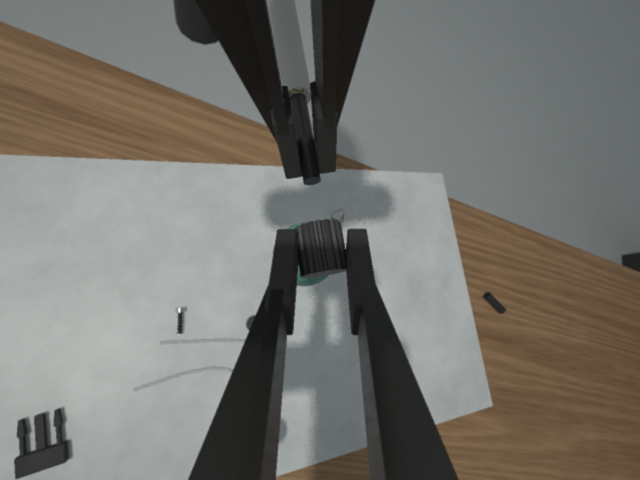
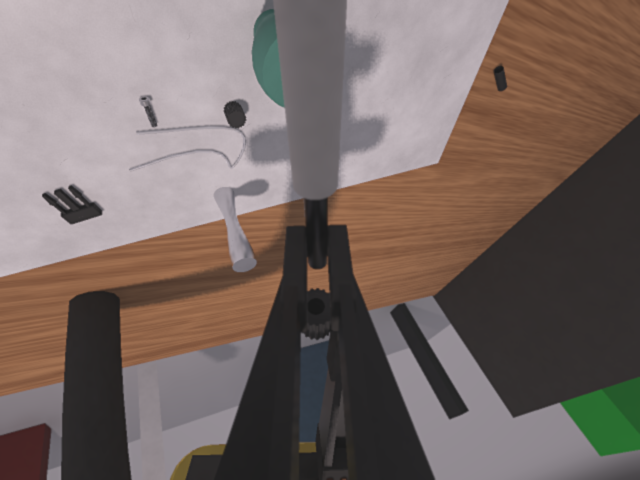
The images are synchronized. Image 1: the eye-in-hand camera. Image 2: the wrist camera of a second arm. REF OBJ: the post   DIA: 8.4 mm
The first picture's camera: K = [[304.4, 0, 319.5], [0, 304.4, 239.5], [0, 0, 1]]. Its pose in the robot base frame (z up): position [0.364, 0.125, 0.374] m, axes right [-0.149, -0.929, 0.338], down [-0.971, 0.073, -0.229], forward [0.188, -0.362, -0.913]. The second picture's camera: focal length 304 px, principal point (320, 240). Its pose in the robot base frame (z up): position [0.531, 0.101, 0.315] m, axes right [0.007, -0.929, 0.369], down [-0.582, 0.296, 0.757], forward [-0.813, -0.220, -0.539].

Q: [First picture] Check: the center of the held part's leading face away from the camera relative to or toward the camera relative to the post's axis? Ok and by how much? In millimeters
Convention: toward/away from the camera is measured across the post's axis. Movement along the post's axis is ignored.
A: toward, 10 mm
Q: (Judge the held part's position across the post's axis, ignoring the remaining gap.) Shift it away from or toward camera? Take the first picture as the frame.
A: Away
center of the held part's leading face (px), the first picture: (317, 226)
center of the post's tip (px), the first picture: (312, 181)
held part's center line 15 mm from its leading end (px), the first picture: (323, 261)
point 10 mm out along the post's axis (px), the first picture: (315, 201)
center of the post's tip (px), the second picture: (317, 261)
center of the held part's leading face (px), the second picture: (315, 306)
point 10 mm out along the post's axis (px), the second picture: (317, 273)
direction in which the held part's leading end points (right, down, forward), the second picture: [0.00, -0.59, -0.80]
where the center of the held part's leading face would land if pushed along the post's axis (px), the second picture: (314, 280)
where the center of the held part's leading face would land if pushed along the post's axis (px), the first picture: (308, 172)
